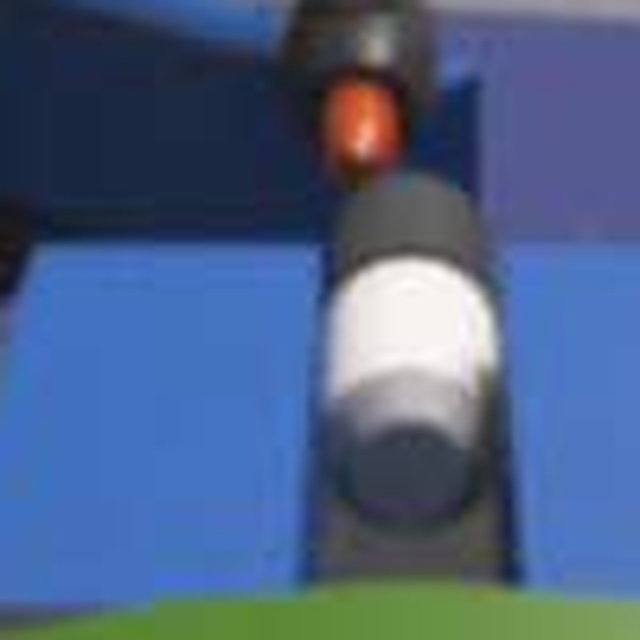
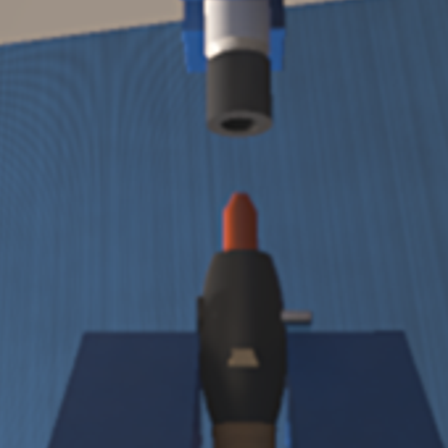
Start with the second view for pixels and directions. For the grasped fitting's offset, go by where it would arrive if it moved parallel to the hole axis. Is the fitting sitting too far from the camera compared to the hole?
No
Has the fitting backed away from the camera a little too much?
No
